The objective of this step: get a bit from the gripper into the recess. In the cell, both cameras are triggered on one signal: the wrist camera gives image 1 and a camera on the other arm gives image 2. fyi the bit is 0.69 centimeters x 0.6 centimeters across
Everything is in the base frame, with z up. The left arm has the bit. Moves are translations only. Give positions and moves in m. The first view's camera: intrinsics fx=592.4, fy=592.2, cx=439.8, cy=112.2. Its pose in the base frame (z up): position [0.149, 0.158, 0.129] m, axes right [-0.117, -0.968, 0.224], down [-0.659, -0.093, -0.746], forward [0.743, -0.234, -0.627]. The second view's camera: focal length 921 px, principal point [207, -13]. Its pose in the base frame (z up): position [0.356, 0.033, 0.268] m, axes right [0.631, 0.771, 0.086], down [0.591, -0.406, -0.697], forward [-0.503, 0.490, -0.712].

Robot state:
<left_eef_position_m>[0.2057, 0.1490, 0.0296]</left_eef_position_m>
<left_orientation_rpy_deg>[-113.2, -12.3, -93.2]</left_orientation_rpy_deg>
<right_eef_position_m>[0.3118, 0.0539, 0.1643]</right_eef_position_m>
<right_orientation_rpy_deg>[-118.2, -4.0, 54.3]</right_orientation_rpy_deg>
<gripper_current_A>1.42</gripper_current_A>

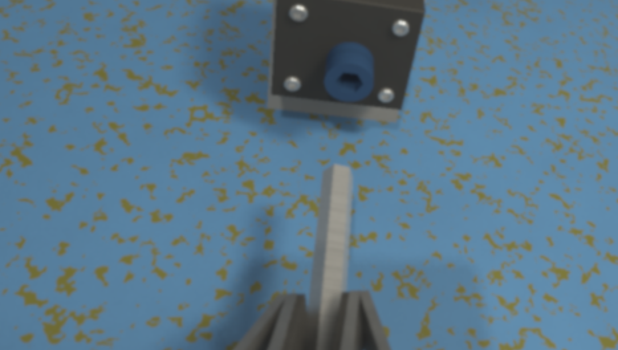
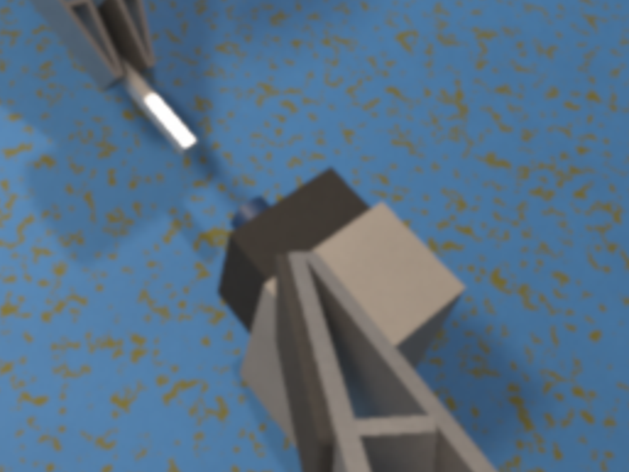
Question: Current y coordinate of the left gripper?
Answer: 0.1490 m

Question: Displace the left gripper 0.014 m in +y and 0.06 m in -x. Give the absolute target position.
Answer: [0.1457, 0.1630, 0.0296]

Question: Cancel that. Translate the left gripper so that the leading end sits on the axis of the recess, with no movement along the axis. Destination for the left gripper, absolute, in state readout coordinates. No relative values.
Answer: [0.2057, 0.1479, 0.0332]

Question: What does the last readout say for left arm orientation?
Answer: [-113.2, -12.3, -93.2]
